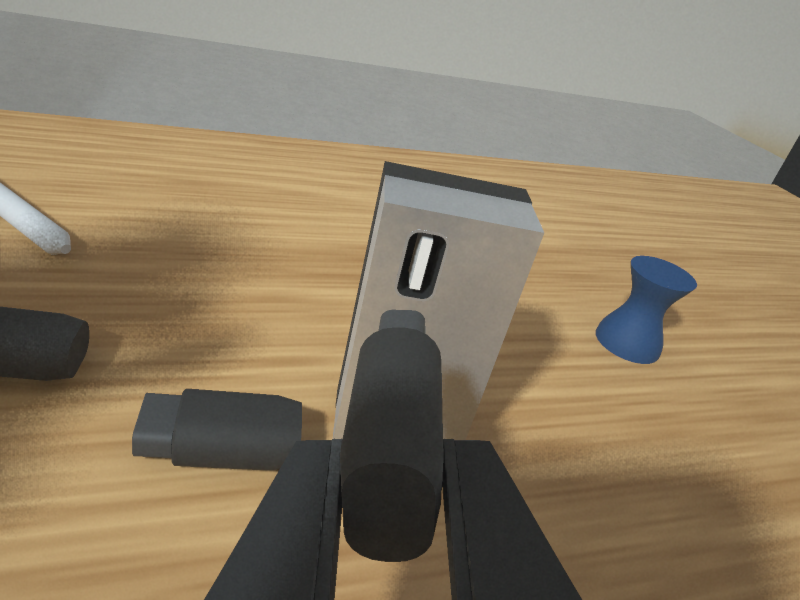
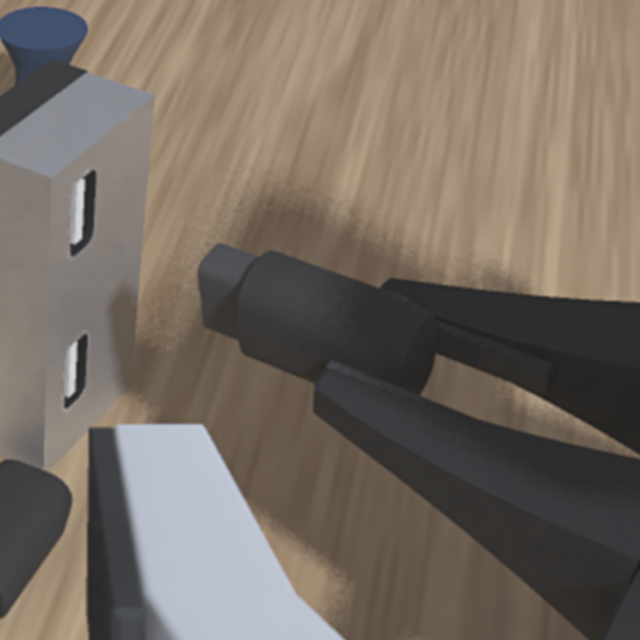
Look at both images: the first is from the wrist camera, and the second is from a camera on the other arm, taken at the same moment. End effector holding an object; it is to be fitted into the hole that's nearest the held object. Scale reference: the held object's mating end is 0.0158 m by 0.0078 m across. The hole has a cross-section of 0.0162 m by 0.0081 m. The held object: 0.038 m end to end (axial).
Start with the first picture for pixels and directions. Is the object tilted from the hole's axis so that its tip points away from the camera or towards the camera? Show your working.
Tip at (402, 348)
30 mm back along its center line: (392, 468)
If it were straight, that would be at (405, 483)
The difference has a component of 14.0 px towards the camera
At about 5.05 px/mm, that's 14.0 / 5.05 = 2.8 mm
Its rear end leans asin(2.8 / 30) = 5° that way, so its tip points away from the camera
Answer: away

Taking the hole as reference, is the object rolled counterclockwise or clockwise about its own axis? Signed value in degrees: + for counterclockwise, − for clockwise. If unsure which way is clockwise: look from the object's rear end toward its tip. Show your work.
Across its tip, its midline runs from (380, 347) to (424, 349)
Matched to the hole, that would run from (380, 343) to (423, 352)
So it's rolled about 12° counterclockwise
Answer: 12

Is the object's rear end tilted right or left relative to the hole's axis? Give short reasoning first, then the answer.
Tip at (402, 348)
30 mm back along its center line: (392, 468)
If it were straight, that would be at (405, 483)
The difference has a component of 11.8 px left
At about 7.39 px/mm, that's 11.8 / 7.39 = 1.6 mm
Its rear end leans asin(1.6 / 30) = 3° that way, so its tip points right
Answer: left
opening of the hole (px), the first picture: (421, 266)
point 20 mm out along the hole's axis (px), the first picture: (425, 319)
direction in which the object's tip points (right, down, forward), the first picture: [0.06, -0.47, 0.88]
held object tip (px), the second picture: (211, 285)
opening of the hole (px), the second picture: (83, 213)
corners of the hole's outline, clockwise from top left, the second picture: (72, 185), (97, 165), (93, 240), (69, 261)
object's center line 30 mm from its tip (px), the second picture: (372, 346)
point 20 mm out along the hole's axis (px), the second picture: (179, 251)
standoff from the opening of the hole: 28.8 mm
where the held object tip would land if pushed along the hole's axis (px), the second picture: (69, 229)
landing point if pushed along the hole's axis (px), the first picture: (400, 267)

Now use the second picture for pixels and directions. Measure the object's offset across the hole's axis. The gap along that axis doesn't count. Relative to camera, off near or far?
Near

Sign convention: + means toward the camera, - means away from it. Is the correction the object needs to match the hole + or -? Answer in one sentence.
The correction is -.
